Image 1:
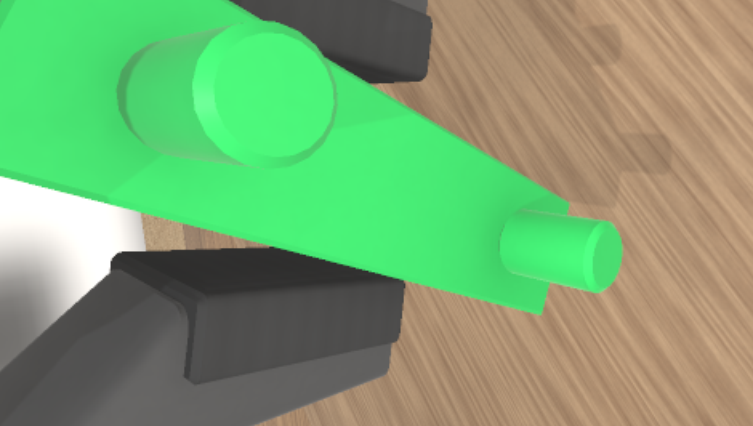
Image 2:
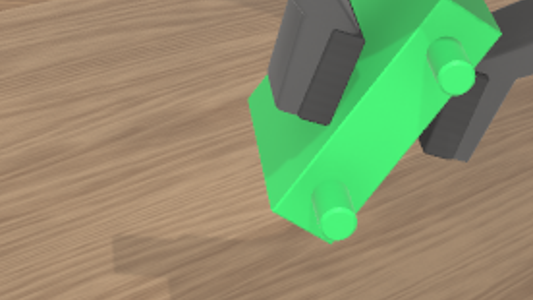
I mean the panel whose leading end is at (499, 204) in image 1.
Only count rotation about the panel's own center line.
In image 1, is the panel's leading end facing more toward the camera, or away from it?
toward
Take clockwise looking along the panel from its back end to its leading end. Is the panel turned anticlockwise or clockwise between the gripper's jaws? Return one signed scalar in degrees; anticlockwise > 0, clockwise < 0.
15
